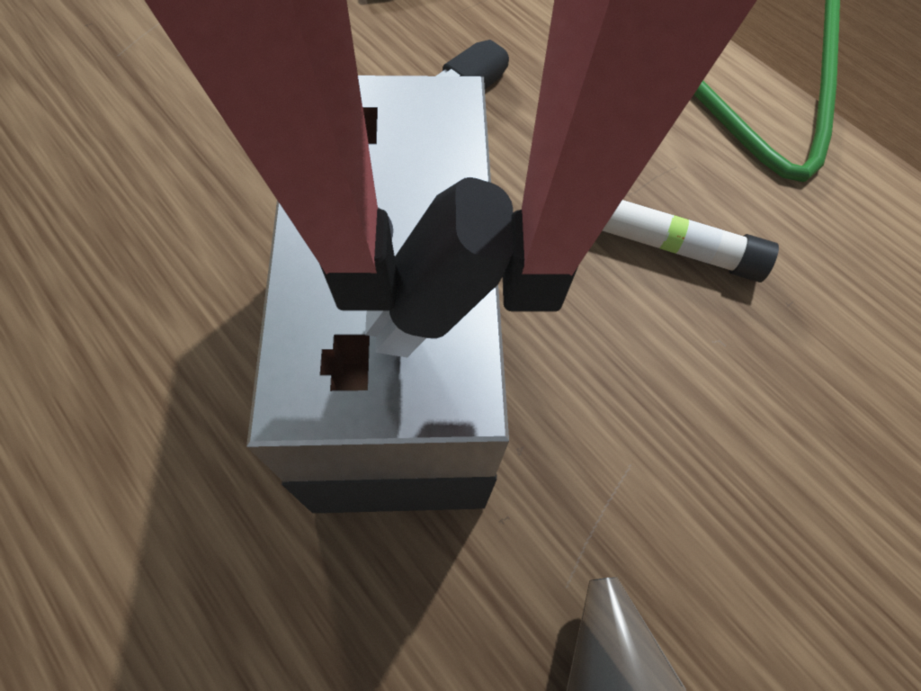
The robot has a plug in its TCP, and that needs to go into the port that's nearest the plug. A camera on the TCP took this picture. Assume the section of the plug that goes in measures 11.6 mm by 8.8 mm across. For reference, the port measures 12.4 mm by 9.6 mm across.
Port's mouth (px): [350, 361]
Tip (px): [392, 328]
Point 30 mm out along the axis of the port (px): [325, 283]
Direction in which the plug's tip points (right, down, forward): [-0.43, 0.37, 0.82]
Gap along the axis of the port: 3.7 mm
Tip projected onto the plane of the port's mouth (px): [393, 336]
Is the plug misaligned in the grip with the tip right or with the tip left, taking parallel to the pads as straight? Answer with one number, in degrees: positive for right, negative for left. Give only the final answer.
-24
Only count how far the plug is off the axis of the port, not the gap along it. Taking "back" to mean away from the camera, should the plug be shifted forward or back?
forward
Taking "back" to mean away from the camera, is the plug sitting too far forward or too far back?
too far back
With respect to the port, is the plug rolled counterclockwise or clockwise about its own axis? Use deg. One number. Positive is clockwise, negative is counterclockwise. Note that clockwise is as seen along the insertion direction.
+1
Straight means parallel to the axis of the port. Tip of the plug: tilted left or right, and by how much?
Left by 22°
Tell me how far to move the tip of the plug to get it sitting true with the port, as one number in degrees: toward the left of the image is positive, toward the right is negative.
-22°
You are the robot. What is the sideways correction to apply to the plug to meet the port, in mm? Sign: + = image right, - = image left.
-9.5 mm
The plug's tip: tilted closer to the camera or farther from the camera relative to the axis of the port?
Farther
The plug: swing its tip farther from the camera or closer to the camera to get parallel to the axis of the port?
Closer
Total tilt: 23°
